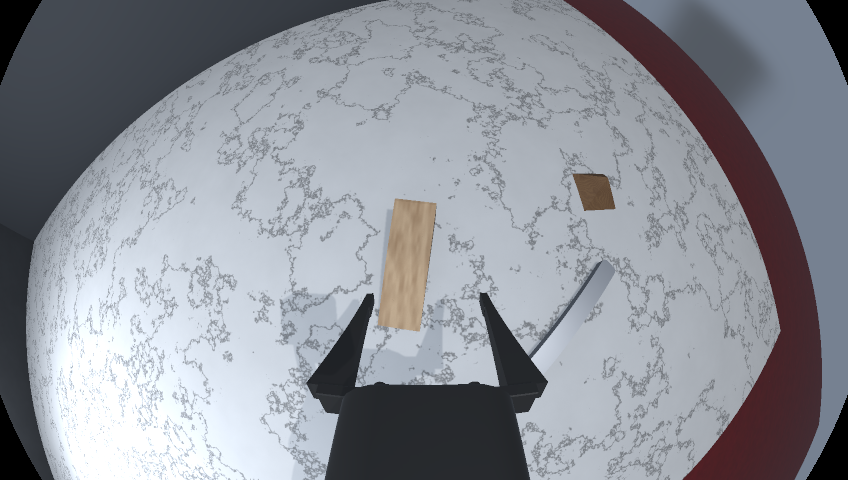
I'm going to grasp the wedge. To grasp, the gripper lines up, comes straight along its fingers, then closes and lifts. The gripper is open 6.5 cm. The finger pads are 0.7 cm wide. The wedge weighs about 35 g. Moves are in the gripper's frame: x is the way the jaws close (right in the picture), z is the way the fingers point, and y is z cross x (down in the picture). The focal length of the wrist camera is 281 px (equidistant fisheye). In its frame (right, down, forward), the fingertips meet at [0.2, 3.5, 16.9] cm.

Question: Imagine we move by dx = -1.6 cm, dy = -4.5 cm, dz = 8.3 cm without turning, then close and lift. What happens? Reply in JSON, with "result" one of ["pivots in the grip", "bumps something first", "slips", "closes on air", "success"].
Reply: {"result": "closes on air"}

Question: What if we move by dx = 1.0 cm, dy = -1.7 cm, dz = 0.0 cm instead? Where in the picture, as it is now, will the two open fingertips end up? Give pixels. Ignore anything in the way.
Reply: [387, 274] and [498, 273]

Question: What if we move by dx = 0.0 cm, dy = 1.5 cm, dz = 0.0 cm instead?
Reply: [376, 315] and [477, 315]
